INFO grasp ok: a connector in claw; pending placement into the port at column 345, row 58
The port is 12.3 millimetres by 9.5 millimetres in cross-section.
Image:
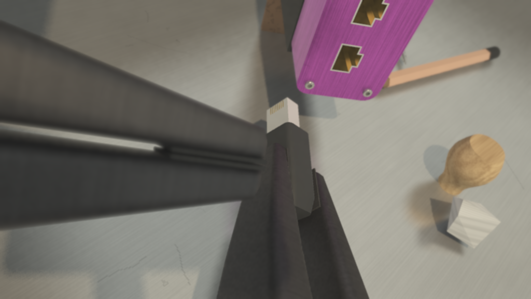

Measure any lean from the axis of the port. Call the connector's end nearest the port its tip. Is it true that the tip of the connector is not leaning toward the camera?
No

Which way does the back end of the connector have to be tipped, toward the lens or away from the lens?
Toward the lens

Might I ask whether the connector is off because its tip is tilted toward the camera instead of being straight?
Yes

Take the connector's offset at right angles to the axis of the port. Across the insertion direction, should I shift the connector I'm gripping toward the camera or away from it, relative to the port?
I should shift it toward the camera.

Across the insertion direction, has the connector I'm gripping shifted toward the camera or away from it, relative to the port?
It has shifted away from the camera.

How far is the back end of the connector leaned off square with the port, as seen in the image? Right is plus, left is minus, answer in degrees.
-2°

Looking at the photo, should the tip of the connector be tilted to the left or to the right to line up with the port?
To the left.

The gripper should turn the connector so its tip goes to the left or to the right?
So the tip goes to the left.

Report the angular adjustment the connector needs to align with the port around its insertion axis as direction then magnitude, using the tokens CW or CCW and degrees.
CCW 33

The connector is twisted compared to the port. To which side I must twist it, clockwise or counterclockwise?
Counterclockwise

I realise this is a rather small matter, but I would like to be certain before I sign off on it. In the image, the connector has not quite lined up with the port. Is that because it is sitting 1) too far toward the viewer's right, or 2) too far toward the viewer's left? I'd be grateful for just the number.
2

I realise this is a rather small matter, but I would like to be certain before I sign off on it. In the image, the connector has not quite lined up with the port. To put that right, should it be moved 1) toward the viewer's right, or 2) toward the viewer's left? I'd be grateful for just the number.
1
